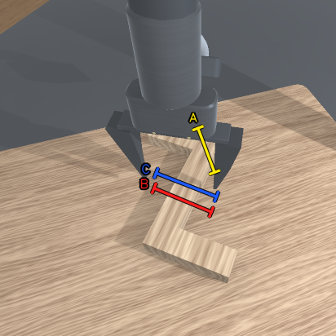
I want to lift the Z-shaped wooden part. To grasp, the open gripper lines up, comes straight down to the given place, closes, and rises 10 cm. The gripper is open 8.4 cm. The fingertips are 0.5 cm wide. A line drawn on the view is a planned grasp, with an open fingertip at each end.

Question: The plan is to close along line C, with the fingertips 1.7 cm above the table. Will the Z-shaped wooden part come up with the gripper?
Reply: Yes
